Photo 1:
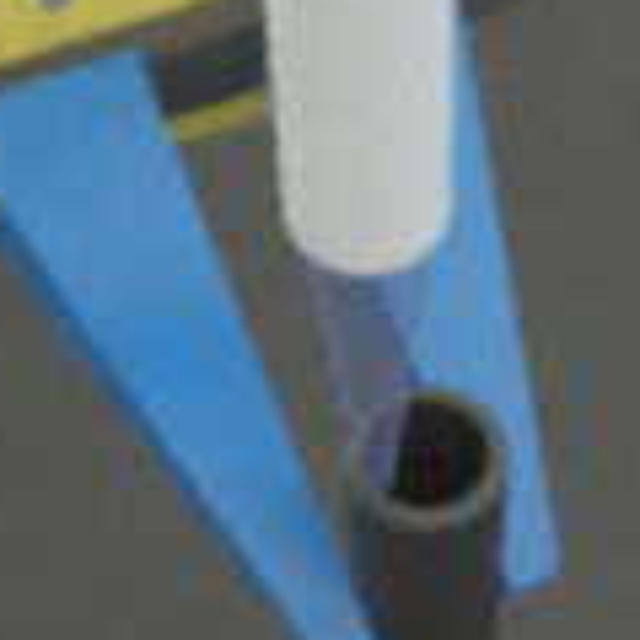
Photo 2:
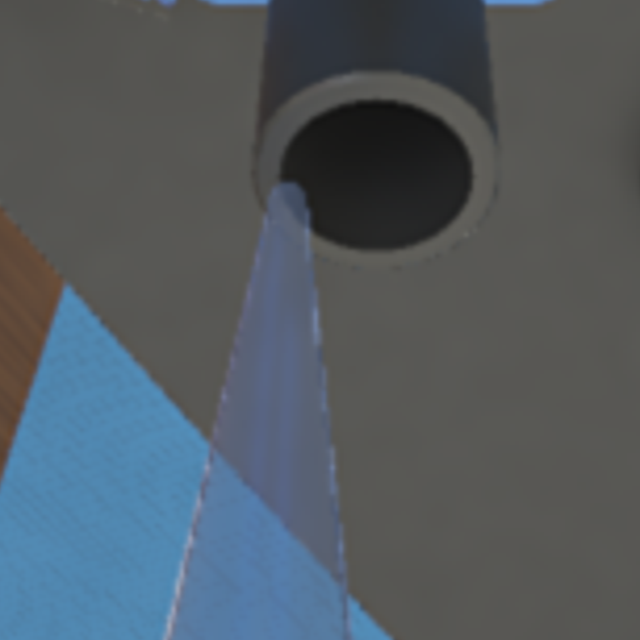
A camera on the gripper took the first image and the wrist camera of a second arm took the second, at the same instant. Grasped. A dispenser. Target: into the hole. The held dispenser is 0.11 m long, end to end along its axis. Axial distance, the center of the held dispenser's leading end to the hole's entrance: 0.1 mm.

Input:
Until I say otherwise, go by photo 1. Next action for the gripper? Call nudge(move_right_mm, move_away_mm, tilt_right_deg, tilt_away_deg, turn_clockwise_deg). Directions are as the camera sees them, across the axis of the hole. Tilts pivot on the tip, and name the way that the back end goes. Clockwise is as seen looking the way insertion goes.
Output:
nudge(5.2, 3.7, 0, 0, 0)
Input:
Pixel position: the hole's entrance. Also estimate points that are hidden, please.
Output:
(426, 453)
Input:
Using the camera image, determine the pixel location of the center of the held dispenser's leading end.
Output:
(377, 484)
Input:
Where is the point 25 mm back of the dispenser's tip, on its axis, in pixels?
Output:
(372, 358)
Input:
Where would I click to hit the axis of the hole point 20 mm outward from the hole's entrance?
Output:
(426, 353)
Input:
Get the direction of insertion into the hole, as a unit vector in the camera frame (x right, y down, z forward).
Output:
[0.03, 0.68, 0.73]
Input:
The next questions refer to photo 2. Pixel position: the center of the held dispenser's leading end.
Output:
(288, 195)
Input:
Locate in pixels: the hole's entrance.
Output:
(376, 178)
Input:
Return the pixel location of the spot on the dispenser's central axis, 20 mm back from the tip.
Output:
(274, 395)
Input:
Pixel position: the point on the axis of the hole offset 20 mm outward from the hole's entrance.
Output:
(376, 377)
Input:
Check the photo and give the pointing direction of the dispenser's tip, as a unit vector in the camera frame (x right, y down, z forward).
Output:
[0.00, -0.57, 0.82]
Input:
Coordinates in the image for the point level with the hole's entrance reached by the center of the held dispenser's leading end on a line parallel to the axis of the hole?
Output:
(288, 194)
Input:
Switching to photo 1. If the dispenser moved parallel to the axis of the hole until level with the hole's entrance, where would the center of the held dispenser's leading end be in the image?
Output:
(377, 485)
